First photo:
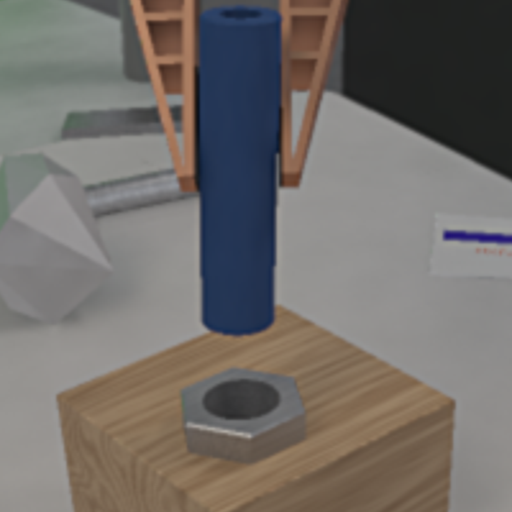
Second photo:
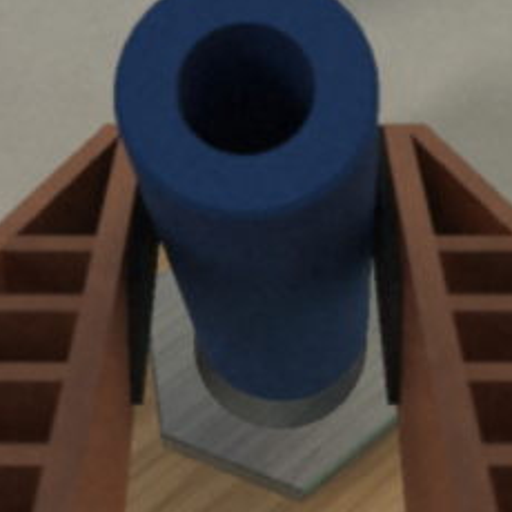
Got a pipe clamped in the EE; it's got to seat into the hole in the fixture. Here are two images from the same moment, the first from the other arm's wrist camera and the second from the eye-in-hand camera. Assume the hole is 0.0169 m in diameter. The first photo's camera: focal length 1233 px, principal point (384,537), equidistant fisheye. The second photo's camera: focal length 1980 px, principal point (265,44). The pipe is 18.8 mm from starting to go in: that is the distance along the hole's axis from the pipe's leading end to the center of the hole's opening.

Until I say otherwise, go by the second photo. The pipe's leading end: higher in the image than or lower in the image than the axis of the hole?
Lower
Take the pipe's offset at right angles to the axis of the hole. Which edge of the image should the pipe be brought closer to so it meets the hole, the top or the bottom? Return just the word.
top
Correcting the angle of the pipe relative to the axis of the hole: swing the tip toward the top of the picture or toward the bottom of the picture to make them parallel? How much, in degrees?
Down, 1 deg
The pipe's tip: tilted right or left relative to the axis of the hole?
Right
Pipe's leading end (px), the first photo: (237,318)
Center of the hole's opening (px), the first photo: (241,399)
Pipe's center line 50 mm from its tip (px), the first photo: (239,87)
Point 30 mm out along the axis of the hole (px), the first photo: (235,273)
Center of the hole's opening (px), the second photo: (280,341)
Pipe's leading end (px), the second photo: (281,313)
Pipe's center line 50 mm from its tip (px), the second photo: (256,157)
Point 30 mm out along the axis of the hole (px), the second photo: (282,269)
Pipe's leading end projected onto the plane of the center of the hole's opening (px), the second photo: (280,354)
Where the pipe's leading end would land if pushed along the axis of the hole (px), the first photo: (241,396)
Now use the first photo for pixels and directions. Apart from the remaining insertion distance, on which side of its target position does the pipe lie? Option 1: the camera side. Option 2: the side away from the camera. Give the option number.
2
